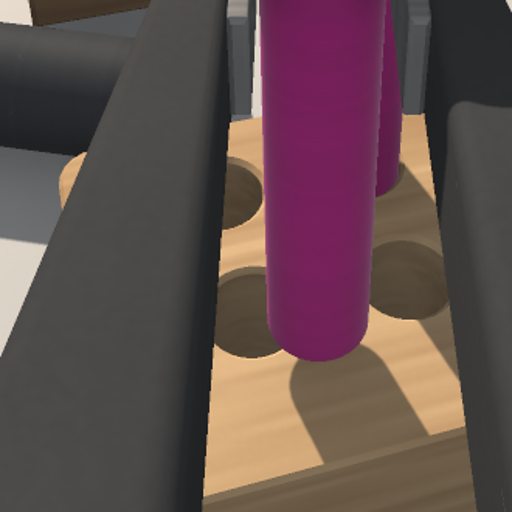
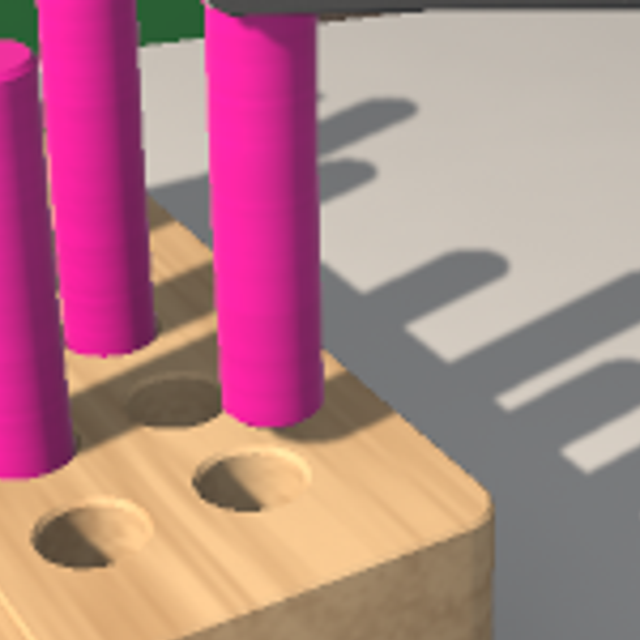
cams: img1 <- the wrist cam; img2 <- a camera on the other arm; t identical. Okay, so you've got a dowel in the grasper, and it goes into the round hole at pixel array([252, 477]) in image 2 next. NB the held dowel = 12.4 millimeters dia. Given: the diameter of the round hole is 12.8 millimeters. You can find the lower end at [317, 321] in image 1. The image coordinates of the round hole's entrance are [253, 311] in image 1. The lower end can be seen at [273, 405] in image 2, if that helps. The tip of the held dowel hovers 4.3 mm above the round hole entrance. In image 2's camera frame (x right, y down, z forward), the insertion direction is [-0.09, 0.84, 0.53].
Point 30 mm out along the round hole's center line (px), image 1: [247, 144]
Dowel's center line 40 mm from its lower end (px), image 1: [321, 77]
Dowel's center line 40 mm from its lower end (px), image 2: [262, 96]
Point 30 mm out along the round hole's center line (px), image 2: [239, 248]
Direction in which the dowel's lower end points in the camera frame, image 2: [-0.09, 0.84, 0.53]
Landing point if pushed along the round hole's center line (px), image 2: [275, 435]
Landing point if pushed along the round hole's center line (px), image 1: [317, 342]

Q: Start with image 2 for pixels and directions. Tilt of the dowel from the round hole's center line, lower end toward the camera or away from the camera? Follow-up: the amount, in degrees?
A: 0°

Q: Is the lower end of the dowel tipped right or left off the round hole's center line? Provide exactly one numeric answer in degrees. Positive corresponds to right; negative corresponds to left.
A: 0

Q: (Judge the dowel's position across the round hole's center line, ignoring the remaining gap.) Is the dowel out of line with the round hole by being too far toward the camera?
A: No
